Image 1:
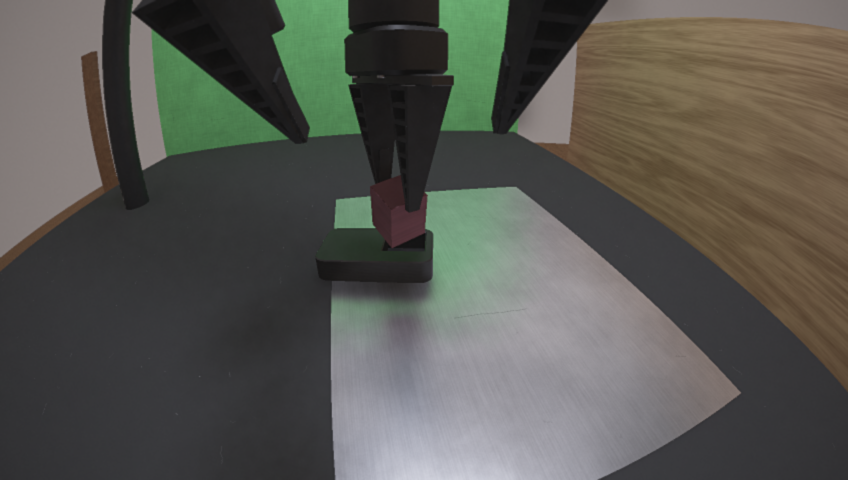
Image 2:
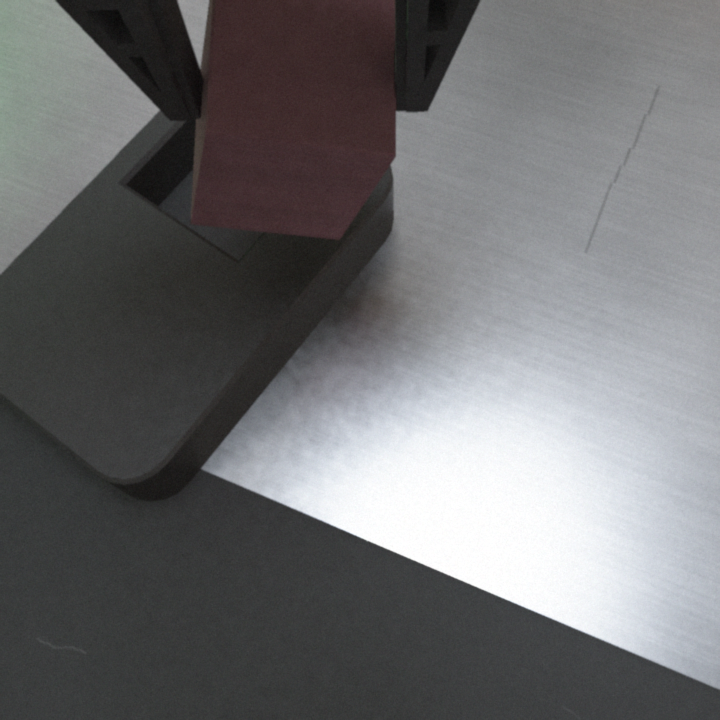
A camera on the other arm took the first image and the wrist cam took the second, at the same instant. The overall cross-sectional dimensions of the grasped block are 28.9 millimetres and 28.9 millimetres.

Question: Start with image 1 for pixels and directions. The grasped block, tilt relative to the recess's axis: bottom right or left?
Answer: Left
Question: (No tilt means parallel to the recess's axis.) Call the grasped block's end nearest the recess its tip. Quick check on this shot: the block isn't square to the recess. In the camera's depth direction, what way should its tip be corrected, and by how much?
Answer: Toward the camera, 20°
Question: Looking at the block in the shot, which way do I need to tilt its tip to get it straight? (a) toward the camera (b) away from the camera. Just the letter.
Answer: a
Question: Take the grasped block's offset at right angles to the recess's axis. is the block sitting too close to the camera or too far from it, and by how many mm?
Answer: too close to the camera, 18 mm
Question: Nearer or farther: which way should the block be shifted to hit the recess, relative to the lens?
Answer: Farther
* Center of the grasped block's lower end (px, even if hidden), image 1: (398, 228)
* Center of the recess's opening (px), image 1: (404, 240)
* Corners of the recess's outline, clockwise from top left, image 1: (387, 231), (425, 231), (424, 250), (382, 250)
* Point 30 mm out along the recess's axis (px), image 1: (403, 207)
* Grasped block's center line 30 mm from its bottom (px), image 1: (398, 198)
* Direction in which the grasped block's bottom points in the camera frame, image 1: [-0.05, 0.68, 0.73]
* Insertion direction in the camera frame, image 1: [0.00, 0.88, 0.47]
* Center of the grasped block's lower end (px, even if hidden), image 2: (268, 163)
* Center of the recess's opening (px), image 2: (227, 166)
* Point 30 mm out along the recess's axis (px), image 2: (196, 75)
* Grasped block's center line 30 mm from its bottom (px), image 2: (296, 83)
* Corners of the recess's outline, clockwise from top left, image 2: (219, 82), (331, 150), (237, 258), (124, 182)
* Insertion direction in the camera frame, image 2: [0.04, 0.36, 0.93]
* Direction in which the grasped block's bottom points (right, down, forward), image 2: [-0.26, 0.20, 0.94]
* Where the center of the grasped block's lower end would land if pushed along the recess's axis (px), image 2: (282, 215)
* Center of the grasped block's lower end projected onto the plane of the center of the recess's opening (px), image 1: (399, 251)
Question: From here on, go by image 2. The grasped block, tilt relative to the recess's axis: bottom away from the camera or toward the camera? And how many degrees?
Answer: Away, 14°
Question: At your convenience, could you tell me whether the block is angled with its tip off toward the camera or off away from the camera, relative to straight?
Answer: Away
